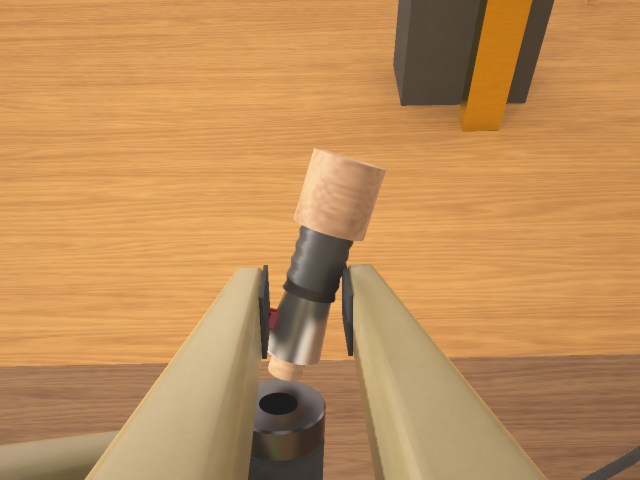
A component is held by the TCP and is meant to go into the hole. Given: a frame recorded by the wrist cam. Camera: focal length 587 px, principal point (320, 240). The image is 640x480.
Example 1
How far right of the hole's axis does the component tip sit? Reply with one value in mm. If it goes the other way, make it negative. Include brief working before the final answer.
Tip at (284, 373), hole at (278, 403)
Gap along the axis ≈ 2.9 mm
Pushed straight in, it lands at (284, 385)
Its miss has a component of 5.5 px right
Scale that way ≈ 4.78 px/mm
Offset = 5.5 / 4.78 = 1.2 mm
So: +1.2

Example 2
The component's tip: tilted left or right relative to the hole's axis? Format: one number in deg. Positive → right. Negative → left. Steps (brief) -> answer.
Tip at (284, 373)
30 mm back along its center line: (324, 241)
If it were straight, that would be at (286, 239)
The difference has a component of 38.6 px right
At about 4.96 px/mm, that's 38.6 / 4.96 = 7.8 mm
Its tail end leans asin(7.8 / 30) = 15° that way, so its tip points left
So: -15

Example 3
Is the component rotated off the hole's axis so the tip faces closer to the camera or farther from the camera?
closer

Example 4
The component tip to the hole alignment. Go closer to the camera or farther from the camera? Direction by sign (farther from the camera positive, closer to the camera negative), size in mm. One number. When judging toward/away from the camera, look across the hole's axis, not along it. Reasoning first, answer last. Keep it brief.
Tip at (284, 373), hole at (278, 403)
Gap along the axis ≈ 2.9 mm
Pushed straight in, it lands at (284, 385)
Its miss has a component of 18.2 px farther from the camera
Scale that way ≈ 2.65 px/mm
Offset = 18.2 / 2.65 = 6.9 mm
So: -6.9

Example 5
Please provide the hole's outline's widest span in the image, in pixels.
39

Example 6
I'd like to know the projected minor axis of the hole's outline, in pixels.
22

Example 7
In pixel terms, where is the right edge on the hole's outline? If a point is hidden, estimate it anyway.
(298, 403)

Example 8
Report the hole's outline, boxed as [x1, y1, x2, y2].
[258, 392, 298, 414]

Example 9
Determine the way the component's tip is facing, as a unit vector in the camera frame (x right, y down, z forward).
[-0.29, 0.94, 0.19]

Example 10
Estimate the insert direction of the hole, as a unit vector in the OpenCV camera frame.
[-0.03, 0.95, 0.30]
